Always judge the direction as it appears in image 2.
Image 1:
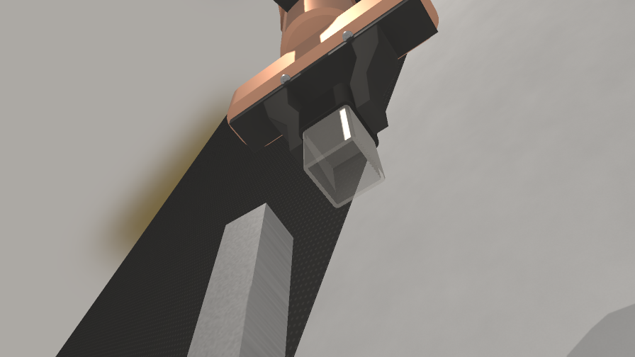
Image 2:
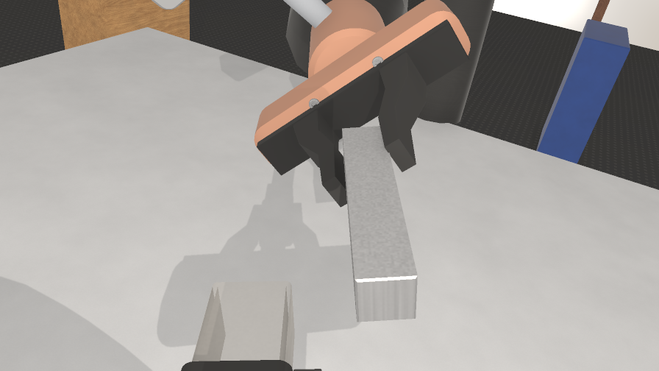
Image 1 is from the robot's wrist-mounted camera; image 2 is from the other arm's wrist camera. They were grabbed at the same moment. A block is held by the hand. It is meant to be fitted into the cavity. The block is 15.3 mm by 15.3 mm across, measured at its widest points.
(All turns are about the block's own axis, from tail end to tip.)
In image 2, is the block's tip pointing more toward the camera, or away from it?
toward
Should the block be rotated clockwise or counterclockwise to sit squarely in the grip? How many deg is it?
counterclockwise, 30.8 deg
